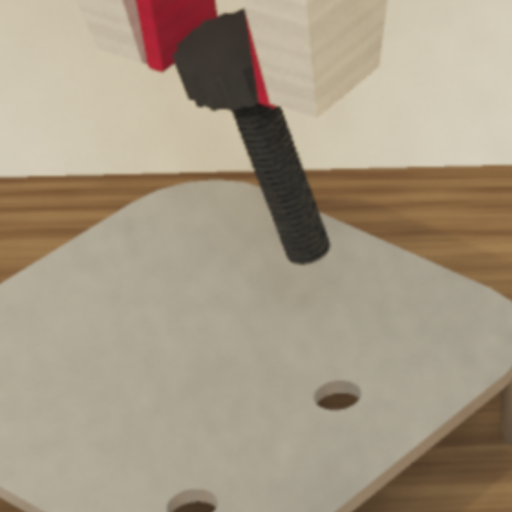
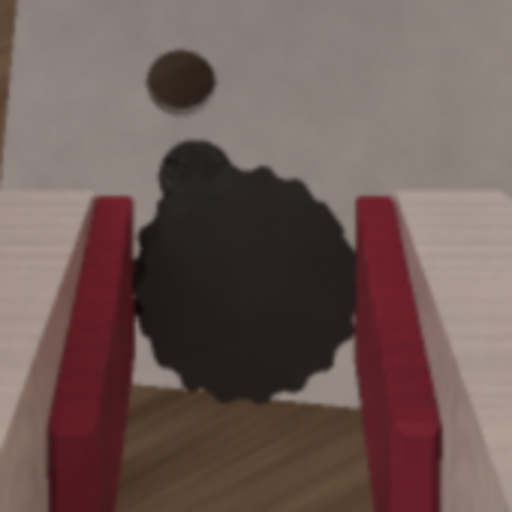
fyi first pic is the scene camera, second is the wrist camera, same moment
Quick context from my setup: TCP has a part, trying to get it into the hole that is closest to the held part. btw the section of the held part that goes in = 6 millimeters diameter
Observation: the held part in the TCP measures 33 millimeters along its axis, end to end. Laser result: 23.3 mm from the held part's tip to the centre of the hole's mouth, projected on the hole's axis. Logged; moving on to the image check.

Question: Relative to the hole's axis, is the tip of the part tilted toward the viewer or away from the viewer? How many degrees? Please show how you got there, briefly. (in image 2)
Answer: Tip at [194, 174]
30 mm back along its center line: [243, 281]
If it were straight, that would be at [183, 344]
The difference has a component of 63.3 px toward the viewer
At about 14.33 px/mm, that's 63.3 / 14.33 = 4.4 mm
Its rear end leans asin(4.4 / 30) = 8° that way, so its tip points away from the viewer
Final answer: 8 deg away

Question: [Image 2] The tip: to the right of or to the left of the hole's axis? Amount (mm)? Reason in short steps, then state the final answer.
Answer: Tip at [194, 174], hole at [181, 83]
Gap along the axis ≈ 23.3 mm
Pushed straight in, it lands at [201, 81]
Its miss has a component of 19.6 px to the right
Scale that way ≈ 11.01 px/mm
Offset = 19.6 / 11.01 = 1.8 mm
Final answer: 1.8 mm right

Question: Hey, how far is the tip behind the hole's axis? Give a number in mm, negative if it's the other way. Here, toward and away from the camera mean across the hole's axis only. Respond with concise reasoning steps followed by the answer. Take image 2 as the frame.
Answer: Image 2: tip at [194, 174], hole at [181, 83]
Image 1: tip at [309, 251], hole at [337, 395]
Let g be the gap along the axis, d the offset away from image 2's camera, and s the offset to the right in image 2
s ≈ 1.8 mm
In image 2 it looks 7.1 mm out along the axis: 0.32 g + 0.95 d - 0.01 s = 7.1
In image 1 it looks 18.8 mm out along the axis: 0.78 g + 0.44 d + 0.44 s = 18.8
Solving: g = 23.3 mm, d = -0.4 mm
Final answer: -0.4
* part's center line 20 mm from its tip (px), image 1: [263, 127]
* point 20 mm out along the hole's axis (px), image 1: [323, 275]
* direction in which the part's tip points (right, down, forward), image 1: [0.16, 0.78, 0.61]
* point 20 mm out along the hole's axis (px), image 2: [173, 161]
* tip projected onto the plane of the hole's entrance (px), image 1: [325, 391]

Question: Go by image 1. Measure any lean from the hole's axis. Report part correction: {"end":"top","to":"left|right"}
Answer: {"end":"top","to":"right"}

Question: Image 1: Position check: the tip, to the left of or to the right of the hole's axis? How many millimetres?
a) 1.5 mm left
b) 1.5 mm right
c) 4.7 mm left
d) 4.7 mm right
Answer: a

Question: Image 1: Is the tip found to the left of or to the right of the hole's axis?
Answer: left
